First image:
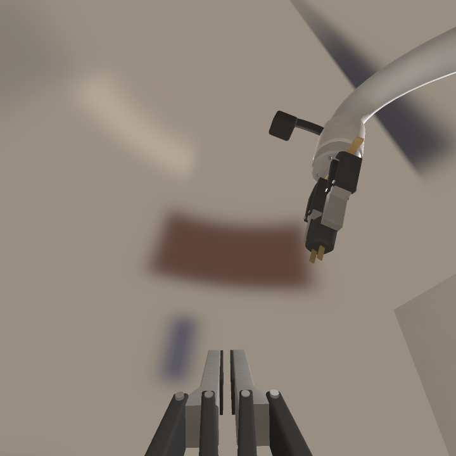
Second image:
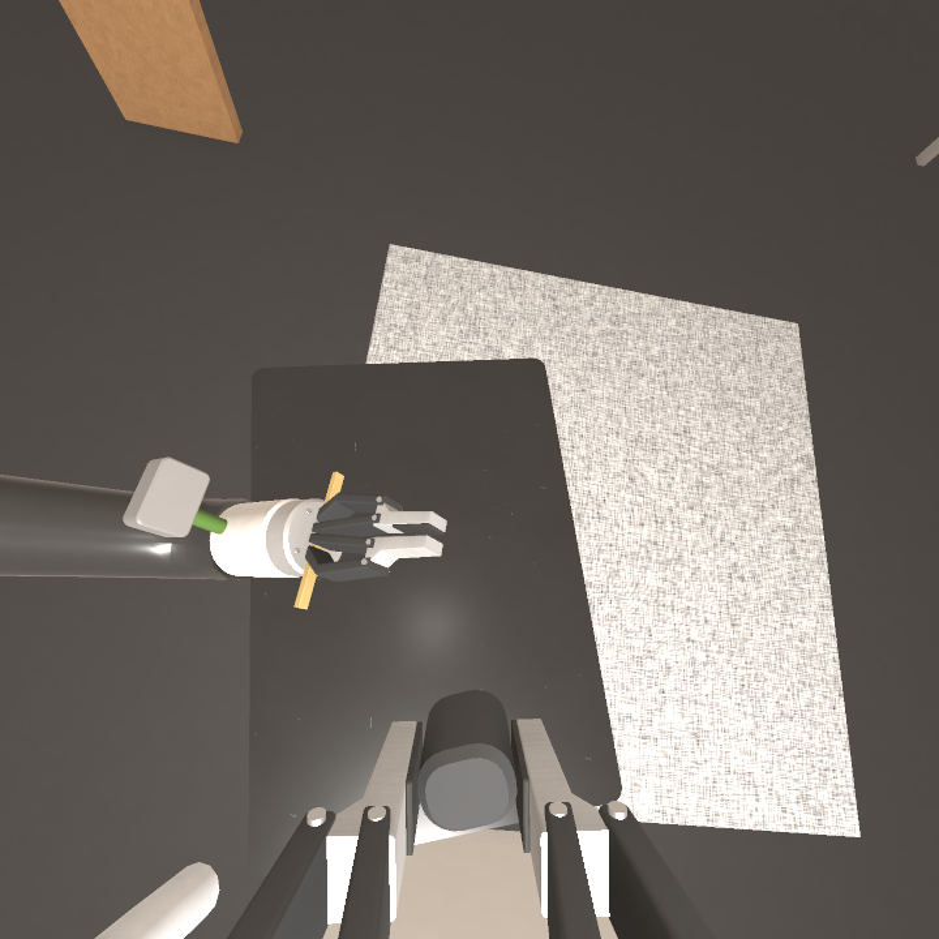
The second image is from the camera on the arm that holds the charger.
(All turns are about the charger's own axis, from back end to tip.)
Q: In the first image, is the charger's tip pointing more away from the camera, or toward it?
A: toward
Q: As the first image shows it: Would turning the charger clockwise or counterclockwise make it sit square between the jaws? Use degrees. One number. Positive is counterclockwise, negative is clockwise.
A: 13
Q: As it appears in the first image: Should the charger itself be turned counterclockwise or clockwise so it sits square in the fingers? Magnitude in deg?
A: counterclockwise, 13°
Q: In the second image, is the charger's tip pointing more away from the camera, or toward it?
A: away
